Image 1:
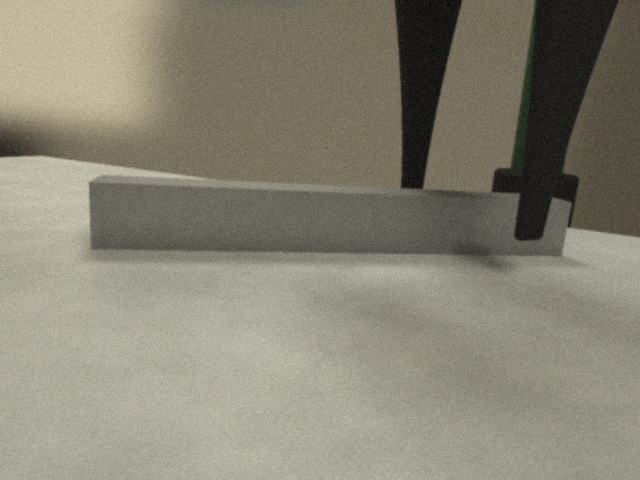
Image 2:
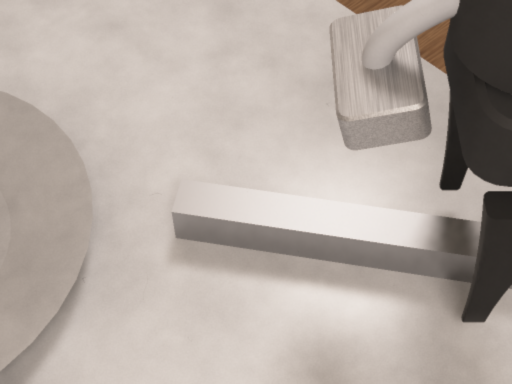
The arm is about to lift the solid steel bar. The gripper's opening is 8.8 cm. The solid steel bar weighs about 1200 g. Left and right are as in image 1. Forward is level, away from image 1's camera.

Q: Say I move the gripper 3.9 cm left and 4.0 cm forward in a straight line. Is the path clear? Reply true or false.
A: false
